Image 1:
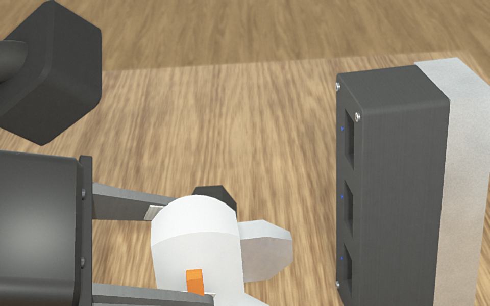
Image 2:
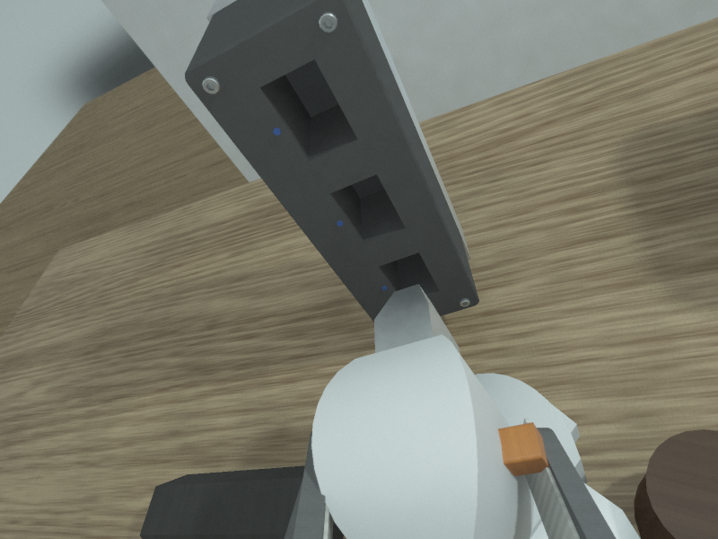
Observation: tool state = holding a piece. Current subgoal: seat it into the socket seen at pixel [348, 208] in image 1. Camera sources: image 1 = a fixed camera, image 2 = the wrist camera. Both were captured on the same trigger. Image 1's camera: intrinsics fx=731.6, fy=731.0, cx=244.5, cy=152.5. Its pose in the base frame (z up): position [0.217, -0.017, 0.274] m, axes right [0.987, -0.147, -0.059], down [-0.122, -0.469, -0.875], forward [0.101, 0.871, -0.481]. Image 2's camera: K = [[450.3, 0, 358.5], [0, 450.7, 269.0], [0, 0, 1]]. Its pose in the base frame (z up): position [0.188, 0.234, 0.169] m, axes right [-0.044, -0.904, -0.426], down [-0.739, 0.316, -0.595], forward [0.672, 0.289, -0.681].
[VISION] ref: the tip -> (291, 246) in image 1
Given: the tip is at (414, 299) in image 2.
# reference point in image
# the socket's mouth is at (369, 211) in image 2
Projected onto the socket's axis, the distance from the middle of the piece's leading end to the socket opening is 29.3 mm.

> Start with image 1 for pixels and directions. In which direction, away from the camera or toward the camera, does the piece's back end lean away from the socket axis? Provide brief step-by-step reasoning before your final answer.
If it were straight, the piece would be seen about 82° from end-on
It's seen about 84° from end-on
Its back end leans 84 - 82 = 2° away from the camera, so its tip points toward the camera
So: away
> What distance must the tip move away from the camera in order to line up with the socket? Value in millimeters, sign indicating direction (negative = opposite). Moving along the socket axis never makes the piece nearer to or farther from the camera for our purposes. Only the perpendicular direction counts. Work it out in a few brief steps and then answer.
Image 1: tip at (291, 246), socket at (348, 208)
Image 2: tip at (414, 299), socket at (369, 211)
Let g be the gap along the axis, d the offset away from image 1's camera, and s the offset downward in image 1
s ≈ 14.2 mm
In image 1 it looks 28.9 mm out along the axis: 0.97 g + 0.23 d = 28.9
In image 2 it looks 10.7 mm across the axis (right is positive): -0.56 d + 0.83 s = 10.7
Solving: g = 29.3 mm, d = 1.9 mm
So: -1.9
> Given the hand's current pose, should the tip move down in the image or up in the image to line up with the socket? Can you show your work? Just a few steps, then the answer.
Tip at (291, 246), socket at (348, 208)
Gap along the axis ≈ 29.3 mm
Pushed straight in, it lands at (351, 238)
Its miss has a component of 30.0 px down in the image
Scale that way ≈ 2.12 px/mm
Offset = 30.0 / 2.12 = 14.2 mm
So: up
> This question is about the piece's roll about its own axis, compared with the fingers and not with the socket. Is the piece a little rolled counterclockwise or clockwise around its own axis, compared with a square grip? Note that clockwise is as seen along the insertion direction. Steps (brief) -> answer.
Across its tip, its midline runs from (291, 235) to (292, 256)
Square in the fingers, that would run from (291, 240) to (291, 252)
So it's rolled about 27° counterclockwise
So: counterclockwise
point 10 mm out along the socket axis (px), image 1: (327, 211)
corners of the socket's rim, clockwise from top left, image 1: (344, 178), (353, 195), (352, 238), (343, 220)
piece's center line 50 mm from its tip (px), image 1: (185, 258)
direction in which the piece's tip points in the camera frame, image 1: [0.99, -0.11, 0.06]
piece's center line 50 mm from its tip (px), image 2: (434, 482)
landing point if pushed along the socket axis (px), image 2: (403, 230)
